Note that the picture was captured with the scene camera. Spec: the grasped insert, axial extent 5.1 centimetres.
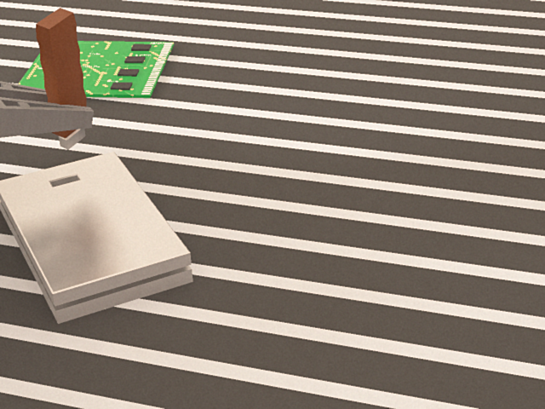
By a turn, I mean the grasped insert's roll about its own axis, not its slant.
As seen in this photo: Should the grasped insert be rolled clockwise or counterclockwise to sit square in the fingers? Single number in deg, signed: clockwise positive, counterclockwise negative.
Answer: +31
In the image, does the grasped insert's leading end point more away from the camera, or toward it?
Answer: Away
